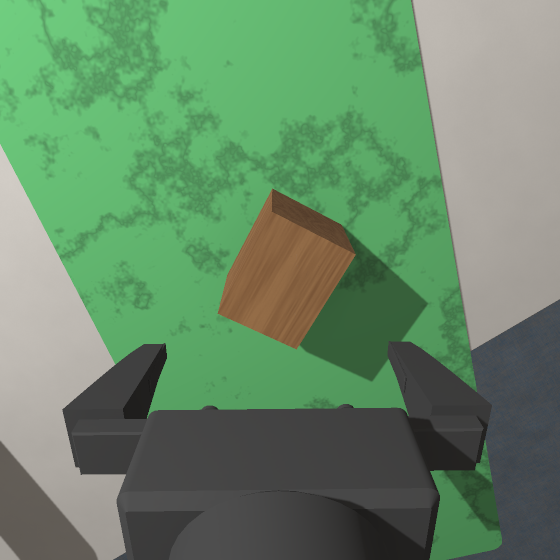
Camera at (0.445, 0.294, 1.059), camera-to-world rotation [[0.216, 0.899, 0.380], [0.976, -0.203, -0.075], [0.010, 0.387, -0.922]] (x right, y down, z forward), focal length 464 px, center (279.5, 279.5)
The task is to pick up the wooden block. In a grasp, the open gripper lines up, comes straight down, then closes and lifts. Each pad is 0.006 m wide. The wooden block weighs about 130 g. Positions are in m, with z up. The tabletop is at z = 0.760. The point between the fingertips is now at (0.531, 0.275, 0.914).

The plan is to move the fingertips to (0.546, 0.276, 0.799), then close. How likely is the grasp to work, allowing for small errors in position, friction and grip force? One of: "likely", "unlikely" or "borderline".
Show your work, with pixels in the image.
Open fingertips: (216, 271) and (349, 270)
Their height above the table: 0.039 m
Way in: clear.
The fingers overlap it by 0.020 m from their tips.
Width at the pads: 0.063 m
Once gripped, the pads press on it about 25° from head-on.
Weight: about 130 g
Center of mass: (284, 265), 0.001 m horizontally from the middle of where it's gripped
The pads can hold that.
Answer: likely
